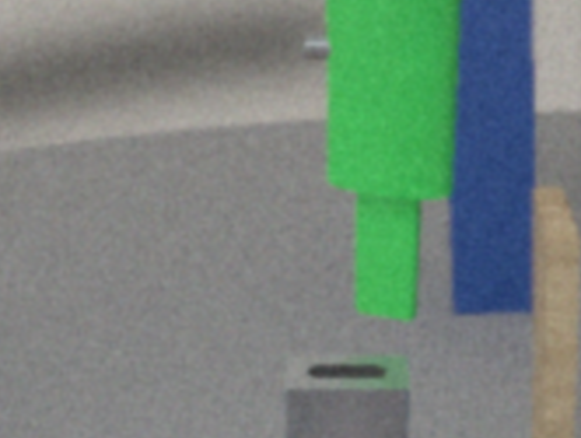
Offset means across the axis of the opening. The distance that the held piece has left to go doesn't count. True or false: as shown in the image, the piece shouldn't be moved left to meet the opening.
False
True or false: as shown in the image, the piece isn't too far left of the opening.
True
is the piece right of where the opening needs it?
yes
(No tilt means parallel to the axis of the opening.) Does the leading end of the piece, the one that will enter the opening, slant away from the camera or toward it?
away
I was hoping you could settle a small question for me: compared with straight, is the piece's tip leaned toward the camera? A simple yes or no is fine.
No
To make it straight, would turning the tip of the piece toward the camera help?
Yes
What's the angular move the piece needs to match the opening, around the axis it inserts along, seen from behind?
17 degrees counterclockwise
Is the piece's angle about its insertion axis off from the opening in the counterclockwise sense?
No.
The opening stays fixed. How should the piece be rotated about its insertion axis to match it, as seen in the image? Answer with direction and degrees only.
counterclockwise 17 degrees
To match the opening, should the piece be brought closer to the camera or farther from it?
Closer
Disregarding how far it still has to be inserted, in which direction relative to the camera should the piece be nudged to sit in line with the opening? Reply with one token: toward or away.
toward
